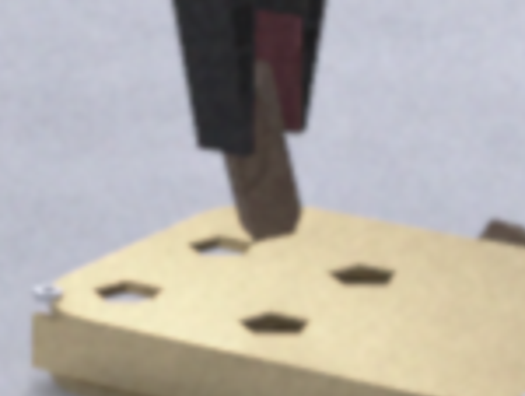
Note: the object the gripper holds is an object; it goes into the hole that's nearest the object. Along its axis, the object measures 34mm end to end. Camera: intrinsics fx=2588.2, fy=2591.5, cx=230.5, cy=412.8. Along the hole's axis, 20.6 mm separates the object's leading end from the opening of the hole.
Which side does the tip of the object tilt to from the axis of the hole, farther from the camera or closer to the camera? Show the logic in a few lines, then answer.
If it were straight, the object would be seen about 72° from end-on
It's seen about 57° from end-on
Its top leans 72 - 57 = 15° closer to the camera, so its tip points farther from the camera
Answer: Farther

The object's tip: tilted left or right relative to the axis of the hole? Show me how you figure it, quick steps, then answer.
Tip at [272, 223]
10 mm back along its center line: [262, 181]
If it were straight, that would be at [273, 174]
The difference has a component of 10.8 px left
At about 5.17 px/mm, that's 10.8 / 5.17 = 2.1 mm
Its top leans asin(2.1 / 10) = 12° that way, so its tip points right
Answer: Right

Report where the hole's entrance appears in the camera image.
[274, 323]

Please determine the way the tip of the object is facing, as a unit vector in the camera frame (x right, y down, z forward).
[0.21, 0.78, 0.60]

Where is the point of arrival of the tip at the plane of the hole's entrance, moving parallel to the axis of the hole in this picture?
[270, 323]
